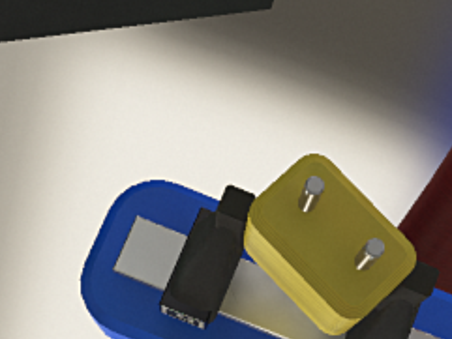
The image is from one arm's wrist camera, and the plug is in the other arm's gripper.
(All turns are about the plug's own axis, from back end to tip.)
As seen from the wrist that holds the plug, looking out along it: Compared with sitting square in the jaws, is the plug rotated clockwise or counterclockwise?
counterclockwise
